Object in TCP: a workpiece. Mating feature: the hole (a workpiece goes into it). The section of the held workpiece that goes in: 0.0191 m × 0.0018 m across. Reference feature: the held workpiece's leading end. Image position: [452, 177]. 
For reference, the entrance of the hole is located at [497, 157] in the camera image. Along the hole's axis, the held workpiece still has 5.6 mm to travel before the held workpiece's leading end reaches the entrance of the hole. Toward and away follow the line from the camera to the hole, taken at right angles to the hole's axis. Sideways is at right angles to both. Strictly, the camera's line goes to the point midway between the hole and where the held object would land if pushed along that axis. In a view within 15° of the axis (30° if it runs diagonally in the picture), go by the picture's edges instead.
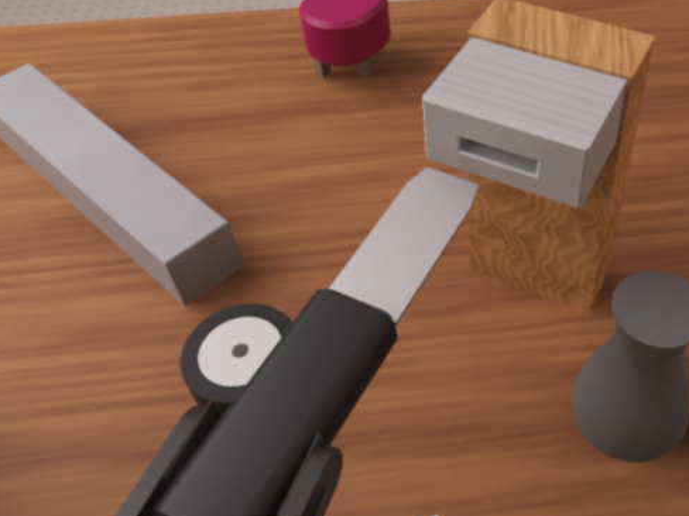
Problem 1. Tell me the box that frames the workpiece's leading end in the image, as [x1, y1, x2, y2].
[426, 167, 478, 187]
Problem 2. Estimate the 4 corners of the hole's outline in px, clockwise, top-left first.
[459, 137], [536, 162], [535, 176], [459, 151]
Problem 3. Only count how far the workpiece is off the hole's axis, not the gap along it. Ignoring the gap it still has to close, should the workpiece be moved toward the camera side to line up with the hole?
Yes
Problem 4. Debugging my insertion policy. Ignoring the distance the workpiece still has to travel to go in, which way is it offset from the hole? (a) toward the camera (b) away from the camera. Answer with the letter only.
b
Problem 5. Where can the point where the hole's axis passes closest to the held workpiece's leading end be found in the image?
[488, 170]
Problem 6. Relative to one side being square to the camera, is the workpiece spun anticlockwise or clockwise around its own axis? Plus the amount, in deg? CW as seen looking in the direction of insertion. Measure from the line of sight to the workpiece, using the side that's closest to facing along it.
Anticlockwise, 25 deg
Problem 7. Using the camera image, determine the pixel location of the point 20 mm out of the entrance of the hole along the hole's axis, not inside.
[464, 206]
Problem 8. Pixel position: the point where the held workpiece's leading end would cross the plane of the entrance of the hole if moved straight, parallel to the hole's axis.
[461, 164]
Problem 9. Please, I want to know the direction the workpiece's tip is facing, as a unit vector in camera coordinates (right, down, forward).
[0.43, -0.70, 0.58]
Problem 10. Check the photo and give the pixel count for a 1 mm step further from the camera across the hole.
2.6
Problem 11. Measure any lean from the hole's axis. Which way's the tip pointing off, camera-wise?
Toward the camera.
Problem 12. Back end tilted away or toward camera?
away
